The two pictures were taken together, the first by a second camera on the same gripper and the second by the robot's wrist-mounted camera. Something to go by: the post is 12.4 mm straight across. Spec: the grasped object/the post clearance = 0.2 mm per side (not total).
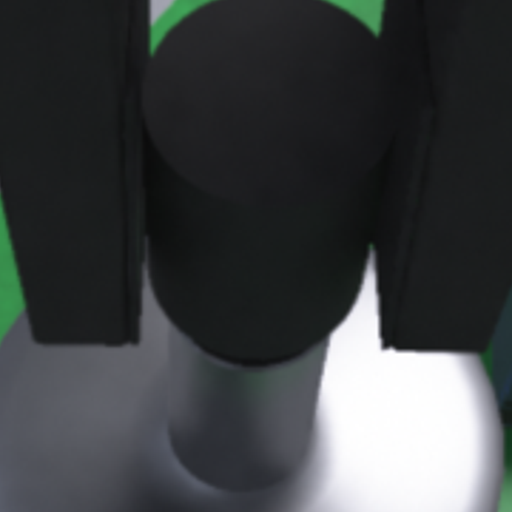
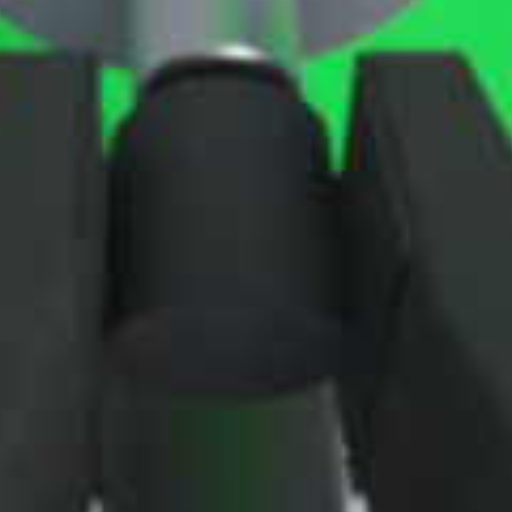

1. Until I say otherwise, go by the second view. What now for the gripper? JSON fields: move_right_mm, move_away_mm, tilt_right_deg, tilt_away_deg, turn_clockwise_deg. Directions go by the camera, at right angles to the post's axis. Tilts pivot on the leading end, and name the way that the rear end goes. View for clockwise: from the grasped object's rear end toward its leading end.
{"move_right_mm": 0.0, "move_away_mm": 0.1, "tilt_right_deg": 1, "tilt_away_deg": 0, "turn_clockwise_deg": 0}
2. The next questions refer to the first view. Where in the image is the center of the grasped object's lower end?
x=256, y=264
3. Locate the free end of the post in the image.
x=253, y=294
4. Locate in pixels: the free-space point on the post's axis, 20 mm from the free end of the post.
x=275, y=86
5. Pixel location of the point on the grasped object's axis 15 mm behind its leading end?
x=270, y=105
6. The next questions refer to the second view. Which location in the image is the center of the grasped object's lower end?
x=219, y=146
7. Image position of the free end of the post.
x=218, y=108
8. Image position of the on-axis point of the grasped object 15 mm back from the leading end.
x=228, y=344
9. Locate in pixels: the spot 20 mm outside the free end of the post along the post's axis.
x=232, y=369
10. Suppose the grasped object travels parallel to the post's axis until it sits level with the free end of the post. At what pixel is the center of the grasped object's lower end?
x=217, y=107
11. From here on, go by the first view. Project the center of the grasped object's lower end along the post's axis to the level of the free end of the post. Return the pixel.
x=252, y=293
